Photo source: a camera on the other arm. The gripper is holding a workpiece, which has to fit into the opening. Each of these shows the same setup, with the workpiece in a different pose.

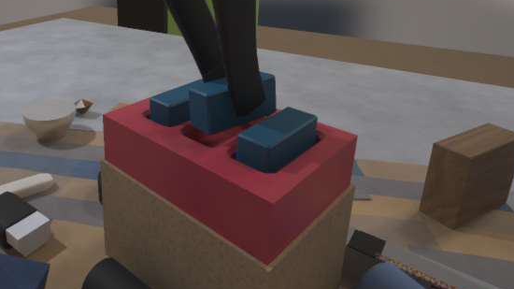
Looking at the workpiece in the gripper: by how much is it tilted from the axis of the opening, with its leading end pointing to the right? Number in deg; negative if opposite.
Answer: 6
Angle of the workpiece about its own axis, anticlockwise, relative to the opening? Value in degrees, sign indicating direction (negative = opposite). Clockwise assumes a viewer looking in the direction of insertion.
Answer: -13
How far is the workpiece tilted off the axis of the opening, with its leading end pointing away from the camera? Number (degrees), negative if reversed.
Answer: -3

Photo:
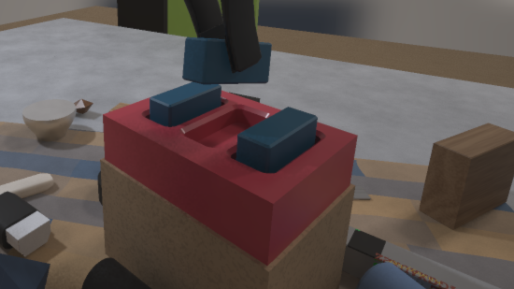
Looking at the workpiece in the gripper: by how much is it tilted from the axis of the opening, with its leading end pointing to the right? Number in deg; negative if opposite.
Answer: -2
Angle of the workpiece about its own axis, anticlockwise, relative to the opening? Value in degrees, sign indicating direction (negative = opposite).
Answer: -10
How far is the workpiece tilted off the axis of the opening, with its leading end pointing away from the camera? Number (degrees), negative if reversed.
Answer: -13

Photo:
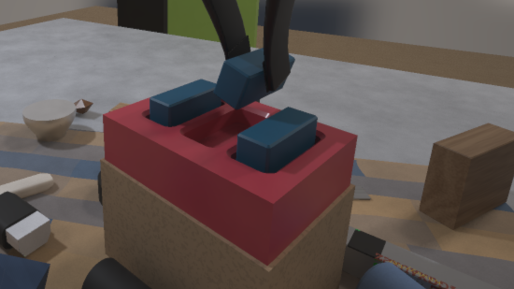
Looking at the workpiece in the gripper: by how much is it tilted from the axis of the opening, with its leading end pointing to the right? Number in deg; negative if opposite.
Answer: -15
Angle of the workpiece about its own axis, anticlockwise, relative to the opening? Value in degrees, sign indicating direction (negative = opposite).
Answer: 0
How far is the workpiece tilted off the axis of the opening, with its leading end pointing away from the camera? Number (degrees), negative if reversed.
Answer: 11

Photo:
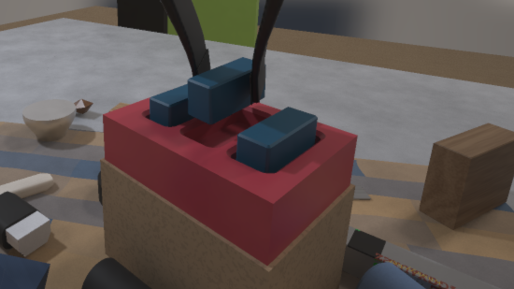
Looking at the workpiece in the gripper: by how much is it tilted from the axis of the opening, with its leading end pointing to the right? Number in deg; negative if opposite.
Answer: 2
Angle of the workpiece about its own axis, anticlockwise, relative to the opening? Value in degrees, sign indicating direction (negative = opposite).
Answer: -4
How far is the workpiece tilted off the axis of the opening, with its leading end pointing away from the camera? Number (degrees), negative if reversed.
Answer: 3

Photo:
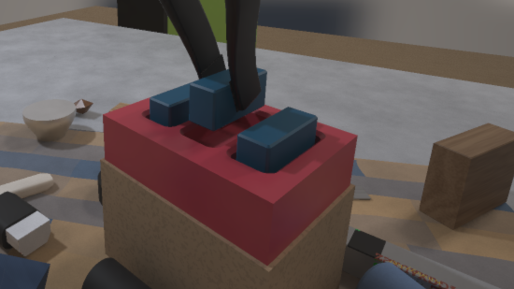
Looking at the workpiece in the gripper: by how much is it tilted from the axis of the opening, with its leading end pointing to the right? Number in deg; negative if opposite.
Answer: 0
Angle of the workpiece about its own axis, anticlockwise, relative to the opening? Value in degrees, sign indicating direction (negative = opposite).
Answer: 0
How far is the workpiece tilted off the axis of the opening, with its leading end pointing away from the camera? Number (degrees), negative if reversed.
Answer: 0

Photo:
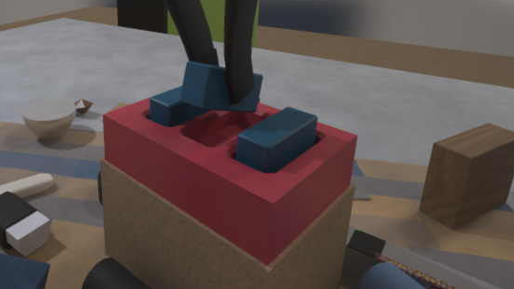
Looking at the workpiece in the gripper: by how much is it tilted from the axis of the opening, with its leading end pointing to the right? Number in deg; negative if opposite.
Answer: -8
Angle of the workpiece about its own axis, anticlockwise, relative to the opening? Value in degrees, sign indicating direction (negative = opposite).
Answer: -3
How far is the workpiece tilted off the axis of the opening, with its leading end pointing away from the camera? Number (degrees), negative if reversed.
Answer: -17

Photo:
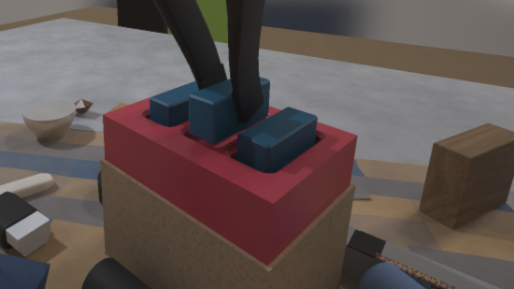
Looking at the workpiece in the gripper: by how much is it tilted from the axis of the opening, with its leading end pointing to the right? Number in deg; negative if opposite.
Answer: 2
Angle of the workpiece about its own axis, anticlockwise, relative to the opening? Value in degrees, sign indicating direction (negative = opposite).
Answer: -1
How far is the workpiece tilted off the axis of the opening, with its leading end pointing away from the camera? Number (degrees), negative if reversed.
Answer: -1

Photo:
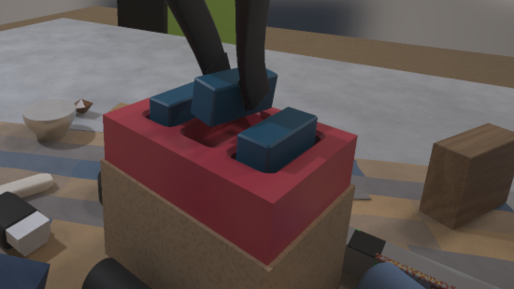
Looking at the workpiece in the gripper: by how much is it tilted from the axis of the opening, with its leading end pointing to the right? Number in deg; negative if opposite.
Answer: -5
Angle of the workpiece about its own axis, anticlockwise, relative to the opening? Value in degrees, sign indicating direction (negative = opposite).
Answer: -9
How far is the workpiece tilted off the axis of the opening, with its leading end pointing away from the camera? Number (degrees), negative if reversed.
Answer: 4
